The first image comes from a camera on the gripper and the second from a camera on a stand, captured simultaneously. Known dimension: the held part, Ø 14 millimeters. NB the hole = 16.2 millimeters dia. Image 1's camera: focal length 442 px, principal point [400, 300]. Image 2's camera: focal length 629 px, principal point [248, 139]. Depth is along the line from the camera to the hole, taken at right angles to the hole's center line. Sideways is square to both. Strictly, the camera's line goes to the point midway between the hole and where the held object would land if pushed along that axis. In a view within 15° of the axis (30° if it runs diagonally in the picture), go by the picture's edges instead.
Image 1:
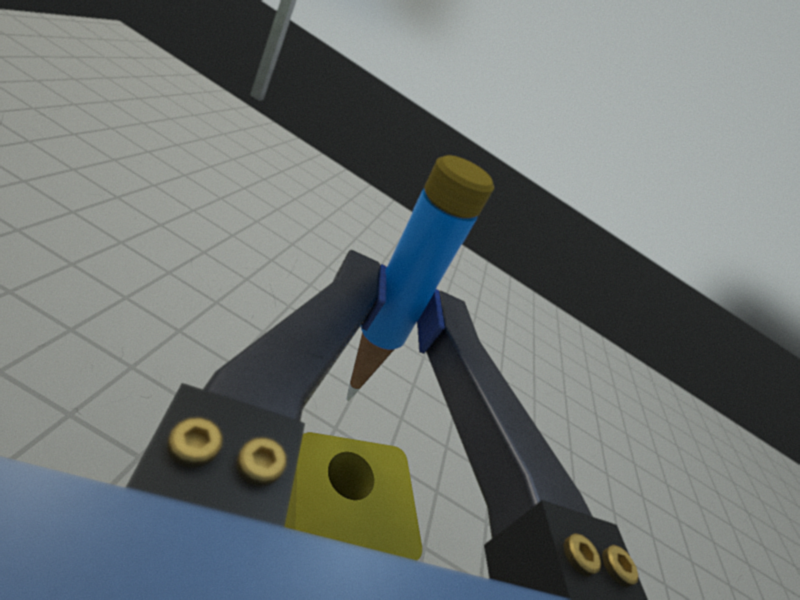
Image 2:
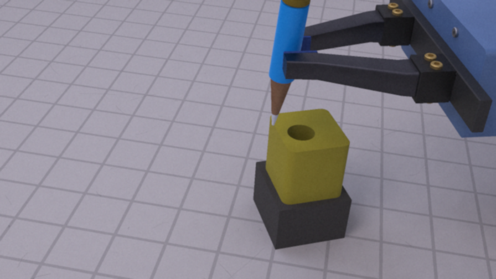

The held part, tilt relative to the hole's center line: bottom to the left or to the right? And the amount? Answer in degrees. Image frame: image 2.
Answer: Left, 4°
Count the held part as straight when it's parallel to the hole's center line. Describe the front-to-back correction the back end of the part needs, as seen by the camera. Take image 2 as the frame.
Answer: Leaning away from the camera
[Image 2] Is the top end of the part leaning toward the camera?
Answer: Yes
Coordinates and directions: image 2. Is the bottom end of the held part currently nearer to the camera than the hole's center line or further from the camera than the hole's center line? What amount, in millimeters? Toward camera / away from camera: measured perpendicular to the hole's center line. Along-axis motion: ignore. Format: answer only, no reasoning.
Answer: Nearer, 12.4 mm
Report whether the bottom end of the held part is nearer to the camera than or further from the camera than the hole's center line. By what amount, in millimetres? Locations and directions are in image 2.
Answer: Nearer, 12.4 mm
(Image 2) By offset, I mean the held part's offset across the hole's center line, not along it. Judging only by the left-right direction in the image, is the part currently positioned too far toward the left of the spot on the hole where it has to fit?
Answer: Yes
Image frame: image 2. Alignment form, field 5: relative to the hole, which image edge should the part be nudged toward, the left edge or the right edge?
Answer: Right edge
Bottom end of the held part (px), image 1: [348, 399]
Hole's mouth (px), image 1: [351, 474]
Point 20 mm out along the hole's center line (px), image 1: [380, 440]
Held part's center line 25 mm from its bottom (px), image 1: [373, 349]
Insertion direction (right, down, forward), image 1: [-0.48, 0.71, 0.52]
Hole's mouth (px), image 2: [301, 132]
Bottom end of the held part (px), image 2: [273, 124]
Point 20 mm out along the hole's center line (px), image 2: [304, 103]
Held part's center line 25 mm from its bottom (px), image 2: [279, 88]
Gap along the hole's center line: 11.7 mm
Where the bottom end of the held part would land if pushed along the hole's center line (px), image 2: [271, 141]
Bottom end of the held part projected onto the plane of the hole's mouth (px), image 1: [333, 419]
